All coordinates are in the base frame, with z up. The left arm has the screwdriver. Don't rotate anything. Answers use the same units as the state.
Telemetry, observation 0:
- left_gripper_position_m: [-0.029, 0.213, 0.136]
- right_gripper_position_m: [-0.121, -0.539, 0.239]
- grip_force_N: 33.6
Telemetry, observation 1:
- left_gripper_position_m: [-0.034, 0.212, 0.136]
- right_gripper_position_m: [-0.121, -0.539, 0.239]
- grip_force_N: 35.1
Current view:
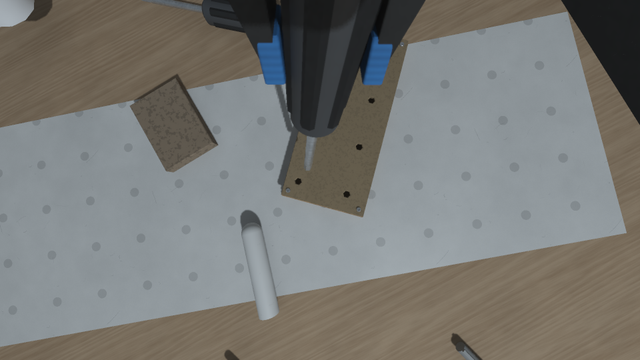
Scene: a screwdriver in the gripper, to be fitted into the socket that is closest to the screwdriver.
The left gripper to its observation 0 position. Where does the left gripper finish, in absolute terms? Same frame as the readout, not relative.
[-0.029, 0.213, 0.136]
